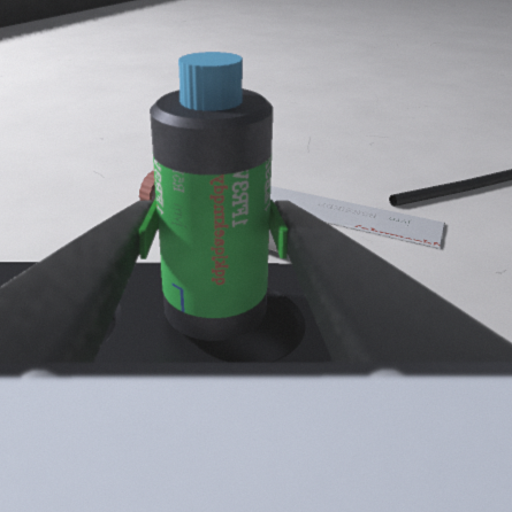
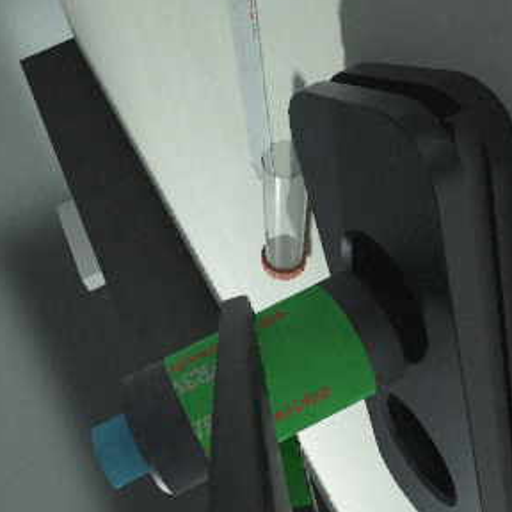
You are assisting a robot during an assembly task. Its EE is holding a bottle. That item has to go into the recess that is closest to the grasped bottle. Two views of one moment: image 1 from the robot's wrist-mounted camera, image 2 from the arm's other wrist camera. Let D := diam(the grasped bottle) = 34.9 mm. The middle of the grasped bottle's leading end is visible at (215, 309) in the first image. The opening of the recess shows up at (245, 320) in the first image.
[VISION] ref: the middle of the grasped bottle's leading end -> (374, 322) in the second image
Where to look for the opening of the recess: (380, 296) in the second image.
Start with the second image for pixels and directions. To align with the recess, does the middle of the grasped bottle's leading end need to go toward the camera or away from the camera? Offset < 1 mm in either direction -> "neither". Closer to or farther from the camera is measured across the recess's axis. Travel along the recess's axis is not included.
toward

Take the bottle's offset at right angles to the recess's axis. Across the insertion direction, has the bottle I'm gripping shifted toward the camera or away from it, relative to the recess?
It has shifted away from the camera.
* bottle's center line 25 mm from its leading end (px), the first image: (214, 248)
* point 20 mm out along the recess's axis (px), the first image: (247, 272)
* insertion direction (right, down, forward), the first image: [0.00, 0.90, 0.44]
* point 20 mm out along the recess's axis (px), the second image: (316, 327)
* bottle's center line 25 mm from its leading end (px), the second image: (298, 360)
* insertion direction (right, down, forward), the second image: [0.90, -0.42, 0.07]
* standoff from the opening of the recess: 2.0 mm
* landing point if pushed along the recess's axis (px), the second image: (380, 319)
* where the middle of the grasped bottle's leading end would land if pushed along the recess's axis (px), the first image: (215, 313)

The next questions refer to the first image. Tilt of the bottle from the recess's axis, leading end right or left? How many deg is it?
1 deg right
